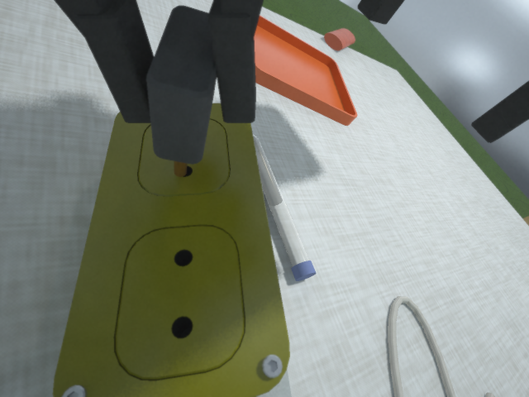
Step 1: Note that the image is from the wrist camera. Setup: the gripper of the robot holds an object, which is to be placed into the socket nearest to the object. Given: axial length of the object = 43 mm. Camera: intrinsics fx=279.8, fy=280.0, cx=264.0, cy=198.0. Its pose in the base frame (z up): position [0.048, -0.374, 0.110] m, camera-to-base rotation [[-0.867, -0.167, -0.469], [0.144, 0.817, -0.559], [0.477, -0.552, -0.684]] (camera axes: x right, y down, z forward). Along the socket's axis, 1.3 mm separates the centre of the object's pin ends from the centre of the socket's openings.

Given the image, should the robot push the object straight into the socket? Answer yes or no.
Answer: No. Swing the object's back end 8 deg left and 8 deg away from the camera, pivoting on its tip. Twist it 9 deg counterclockwise, as seen from its back end. Move the object 0.11 cm away from the camera. Then slide it straight in.

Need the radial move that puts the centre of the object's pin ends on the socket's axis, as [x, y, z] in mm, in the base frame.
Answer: [-0.1, -1.1, 0.0]

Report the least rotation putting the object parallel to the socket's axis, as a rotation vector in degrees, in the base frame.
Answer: [6, 9, -2]

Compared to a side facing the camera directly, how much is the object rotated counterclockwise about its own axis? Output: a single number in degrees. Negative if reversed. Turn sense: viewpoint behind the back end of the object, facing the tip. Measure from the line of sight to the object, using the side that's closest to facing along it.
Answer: -7

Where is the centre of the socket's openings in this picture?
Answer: x=185, y=152

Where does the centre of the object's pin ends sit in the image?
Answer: x=184, y=151

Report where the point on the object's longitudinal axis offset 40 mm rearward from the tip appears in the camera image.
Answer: x=190, y=54

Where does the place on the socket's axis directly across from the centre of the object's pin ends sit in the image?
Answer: x=185, y=149

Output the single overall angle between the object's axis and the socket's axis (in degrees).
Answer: 11 deg
